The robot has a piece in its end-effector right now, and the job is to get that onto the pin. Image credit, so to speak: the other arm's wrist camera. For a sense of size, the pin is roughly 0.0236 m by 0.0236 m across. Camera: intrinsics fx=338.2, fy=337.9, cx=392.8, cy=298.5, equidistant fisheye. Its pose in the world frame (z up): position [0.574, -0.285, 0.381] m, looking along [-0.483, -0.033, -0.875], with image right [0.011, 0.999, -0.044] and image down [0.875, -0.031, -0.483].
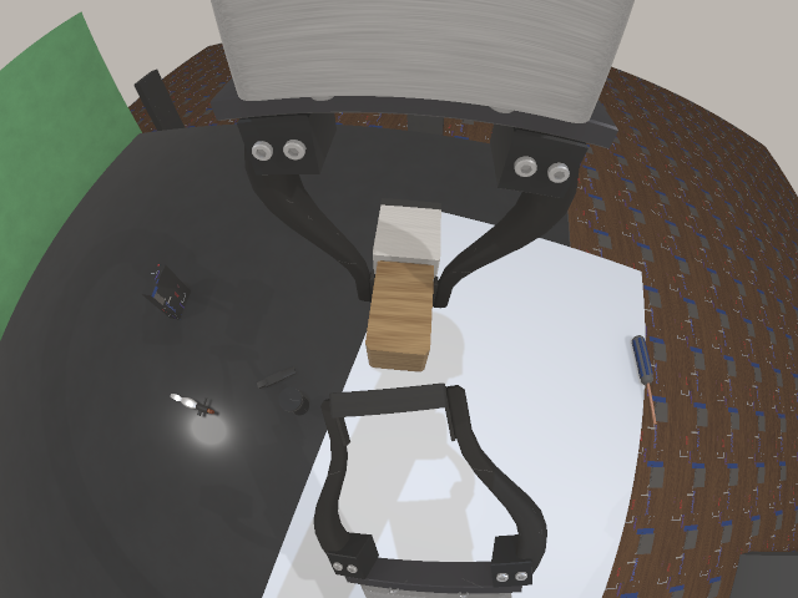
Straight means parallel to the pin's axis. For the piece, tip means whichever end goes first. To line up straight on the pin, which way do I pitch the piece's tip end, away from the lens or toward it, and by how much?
Away from the lens, 12°
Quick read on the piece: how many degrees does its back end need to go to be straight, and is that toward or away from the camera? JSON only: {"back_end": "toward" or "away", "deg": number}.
{"back_end": "toward", "deg": 12}
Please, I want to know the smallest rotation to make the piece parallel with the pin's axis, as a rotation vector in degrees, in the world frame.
[-1, -13, -10]
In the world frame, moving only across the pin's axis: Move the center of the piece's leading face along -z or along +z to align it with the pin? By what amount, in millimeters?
0.6 mm -z
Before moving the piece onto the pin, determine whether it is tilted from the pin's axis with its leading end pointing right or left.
Left
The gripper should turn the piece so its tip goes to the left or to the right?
So the tip goes to the right.
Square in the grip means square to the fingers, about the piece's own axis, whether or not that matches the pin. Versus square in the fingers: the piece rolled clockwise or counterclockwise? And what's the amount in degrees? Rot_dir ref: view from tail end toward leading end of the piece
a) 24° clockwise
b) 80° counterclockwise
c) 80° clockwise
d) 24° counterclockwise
a
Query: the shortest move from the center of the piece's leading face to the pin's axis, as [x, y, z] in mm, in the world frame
[0.3, 2.5, -0.6]
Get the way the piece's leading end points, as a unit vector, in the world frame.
[-0.98, -0.08, 0.19]
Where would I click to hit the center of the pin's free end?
(396, 361)
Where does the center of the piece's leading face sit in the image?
(386, 391)
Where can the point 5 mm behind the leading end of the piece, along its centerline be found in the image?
(388, 404)
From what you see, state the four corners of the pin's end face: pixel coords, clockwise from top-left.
(369, 349), (424, 354), (420, 372), (372, 367)
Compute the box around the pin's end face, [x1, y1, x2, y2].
[369, 349, 424, 372]
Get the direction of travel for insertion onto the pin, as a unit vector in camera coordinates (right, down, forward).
[0.10, -0.86, 0.51]
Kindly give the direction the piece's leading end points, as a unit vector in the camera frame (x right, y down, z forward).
[-0.09, -0.95, 0.31]
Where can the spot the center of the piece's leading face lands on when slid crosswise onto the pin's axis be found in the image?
(393, 392)
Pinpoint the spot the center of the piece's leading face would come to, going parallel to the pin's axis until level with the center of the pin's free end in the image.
(390, 360)
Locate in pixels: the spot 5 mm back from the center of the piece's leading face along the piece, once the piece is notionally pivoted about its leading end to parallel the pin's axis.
(385, 404)
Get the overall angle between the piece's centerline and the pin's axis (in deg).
17
